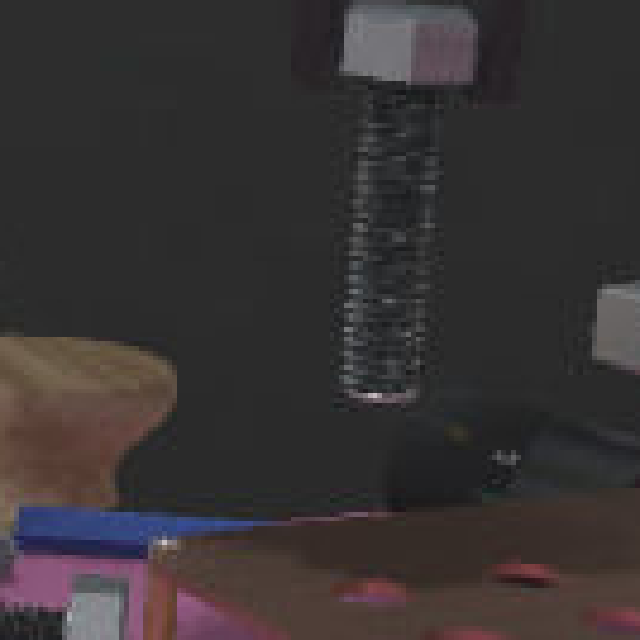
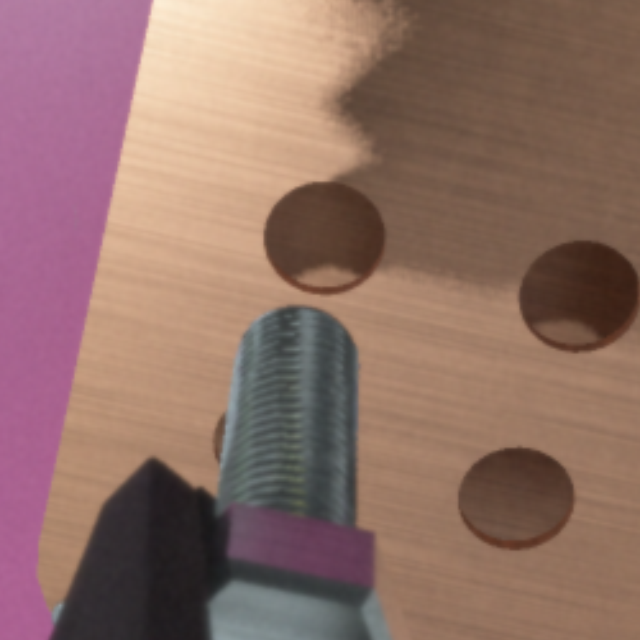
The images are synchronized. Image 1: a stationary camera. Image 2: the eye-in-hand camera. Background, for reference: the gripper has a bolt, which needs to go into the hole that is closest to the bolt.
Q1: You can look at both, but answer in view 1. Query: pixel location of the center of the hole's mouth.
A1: (373, 592)

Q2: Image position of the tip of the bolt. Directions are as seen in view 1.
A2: (379, 393)

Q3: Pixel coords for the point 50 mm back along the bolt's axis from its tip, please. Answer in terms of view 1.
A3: (405, 60)

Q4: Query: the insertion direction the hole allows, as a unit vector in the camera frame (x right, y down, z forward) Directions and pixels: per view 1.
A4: [-0.10, 0.97, 0.23]

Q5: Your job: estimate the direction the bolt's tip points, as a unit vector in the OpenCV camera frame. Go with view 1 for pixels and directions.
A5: [-0.10, 0.97, 0.23]

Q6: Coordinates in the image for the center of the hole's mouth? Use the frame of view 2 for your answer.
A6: (324, 238)

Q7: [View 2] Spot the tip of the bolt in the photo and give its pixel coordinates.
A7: (297, 358)

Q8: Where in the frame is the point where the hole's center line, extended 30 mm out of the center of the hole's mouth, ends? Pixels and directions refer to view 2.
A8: (318, 354)

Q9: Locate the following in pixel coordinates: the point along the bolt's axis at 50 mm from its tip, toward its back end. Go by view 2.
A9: (276, 633)

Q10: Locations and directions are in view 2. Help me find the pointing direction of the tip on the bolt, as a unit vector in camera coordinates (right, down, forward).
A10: [0.05, -0.44, 0.90]

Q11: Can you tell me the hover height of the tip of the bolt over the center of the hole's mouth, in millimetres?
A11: 31.5 mm

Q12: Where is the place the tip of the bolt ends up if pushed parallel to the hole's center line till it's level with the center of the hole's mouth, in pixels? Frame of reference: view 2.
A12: (306, 236)

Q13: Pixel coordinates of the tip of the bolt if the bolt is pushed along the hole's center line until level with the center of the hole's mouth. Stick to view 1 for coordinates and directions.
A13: (363, 594)
